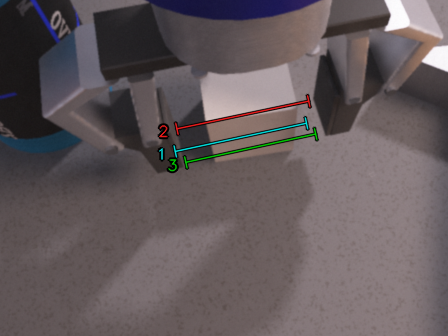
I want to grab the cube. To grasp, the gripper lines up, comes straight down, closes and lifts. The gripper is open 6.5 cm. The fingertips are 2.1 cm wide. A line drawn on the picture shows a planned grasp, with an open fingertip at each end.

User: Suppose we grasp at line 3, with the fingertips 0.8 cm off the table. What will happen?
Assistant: It's held firmly, and lifts cleanly.
